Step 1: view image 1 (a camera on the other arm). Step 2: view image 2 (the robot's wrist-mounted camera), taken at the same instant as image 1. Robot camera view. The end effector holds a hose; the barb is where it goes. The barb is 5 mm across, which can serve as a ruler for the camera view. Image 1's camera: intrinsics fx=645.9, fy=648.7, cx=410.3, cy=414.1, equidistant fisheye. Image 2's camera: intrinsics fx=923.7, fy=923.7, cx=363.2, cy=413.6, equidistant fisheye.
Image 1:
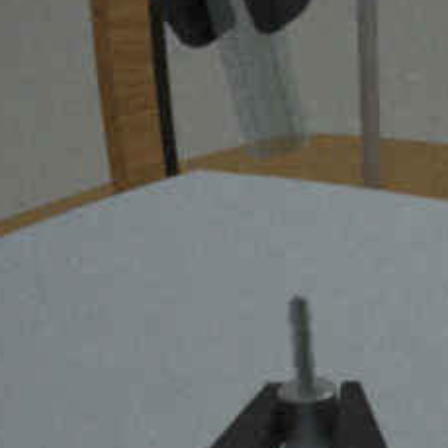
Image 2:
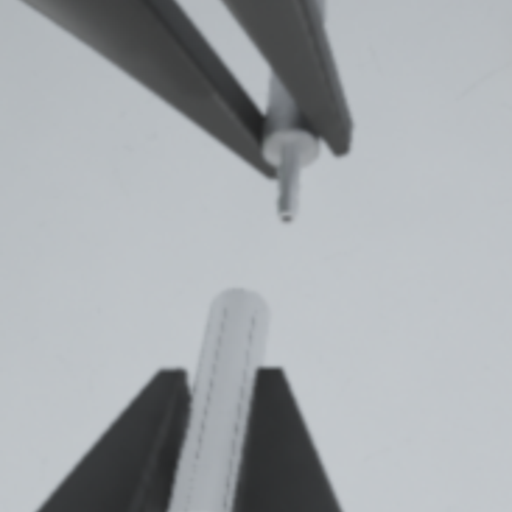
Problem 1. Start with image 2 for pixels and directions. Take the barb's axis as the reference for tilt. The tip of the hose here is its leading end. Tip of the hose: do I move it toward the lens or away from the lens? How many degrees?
Toward the lens, 17°

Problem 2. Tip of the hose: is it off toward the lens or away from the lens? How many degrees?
Away from the lens, 17°

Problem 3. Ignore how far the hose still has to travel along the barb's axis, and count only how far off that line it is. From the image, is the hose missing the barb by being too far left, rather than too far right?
Yes

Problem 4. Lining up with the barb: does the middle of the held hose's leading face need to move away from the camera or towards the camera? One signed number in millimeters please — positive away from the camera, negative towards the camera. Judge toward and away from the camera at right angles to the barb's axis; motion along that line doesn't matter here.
+9.3

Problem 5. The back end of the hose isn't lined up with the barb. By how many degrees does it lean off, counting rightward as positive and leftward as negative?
-3°

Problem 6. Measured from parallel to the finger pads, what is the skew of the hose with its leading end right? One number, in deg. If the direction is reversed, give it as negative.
+1

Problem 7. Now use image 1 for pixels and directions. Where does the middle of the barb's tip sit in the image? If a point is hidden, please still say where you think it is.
(298, 298)

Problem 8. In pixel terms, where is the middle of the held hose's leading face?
(279, 147)

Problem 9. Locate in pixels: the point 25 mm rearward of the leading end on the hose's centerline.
(244, 6)

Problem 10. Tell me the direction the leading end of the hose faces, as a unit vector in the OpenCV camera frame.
[0.15, 0.72, 0.67]

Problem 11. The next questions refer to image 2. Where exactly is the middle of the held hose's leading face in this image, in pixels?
(240, 312)

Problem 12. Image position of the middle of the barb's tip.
(286, 218)

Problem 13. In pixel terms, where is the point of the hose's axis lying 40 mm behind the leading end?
(210, 480)

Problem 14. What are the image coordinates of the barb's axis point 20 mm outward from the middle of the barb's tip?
(282, 297)

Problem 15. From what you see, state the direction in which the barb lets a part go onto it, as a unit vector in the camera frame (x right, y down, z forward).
[0.00, -0.88, 0.48]

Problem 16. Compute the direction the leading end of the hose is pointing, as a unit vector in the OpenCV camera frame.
[0.01, -0.69, 0.72]

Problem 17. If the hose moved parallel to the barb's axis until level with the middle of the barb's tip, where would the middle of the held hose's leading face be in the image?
(251, 185)

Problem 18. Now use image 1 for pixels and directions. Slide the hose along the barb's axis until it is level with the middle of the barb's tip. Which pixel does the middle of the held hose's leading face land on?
(292, 317)

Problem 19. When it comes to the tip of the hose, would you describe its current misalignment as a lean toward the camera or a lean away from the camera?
Away

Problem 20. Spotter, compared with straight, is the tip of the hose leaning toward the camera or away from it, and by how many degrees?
Away from the camera, 14°

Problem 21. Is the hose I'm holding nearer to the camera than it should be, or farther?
It's nearer than it should be.

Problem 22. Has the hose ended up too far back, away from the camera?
No
